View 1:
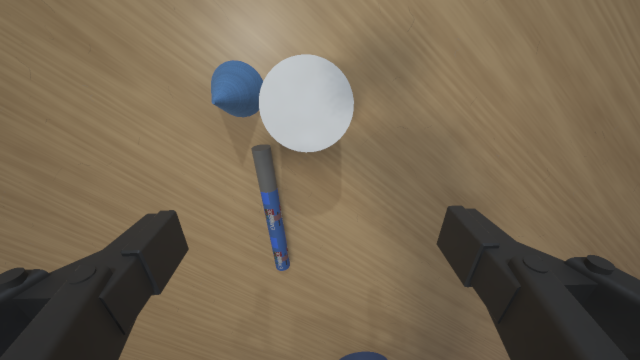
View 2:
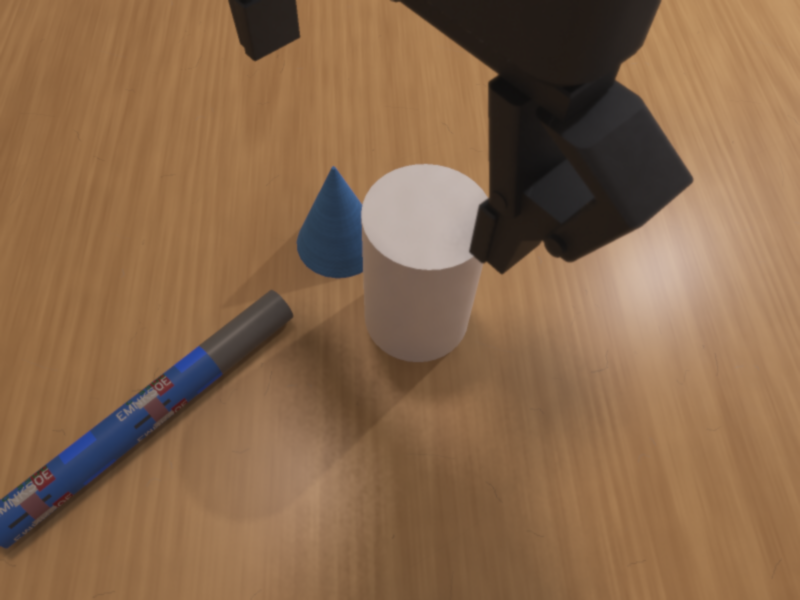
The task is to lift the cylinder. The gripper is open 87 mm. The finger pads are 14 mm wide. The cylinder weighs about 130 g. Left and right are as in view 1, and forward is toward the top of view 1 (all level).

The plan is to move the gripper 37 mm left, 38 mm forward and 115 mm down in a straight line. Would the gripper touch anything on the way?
Yes.
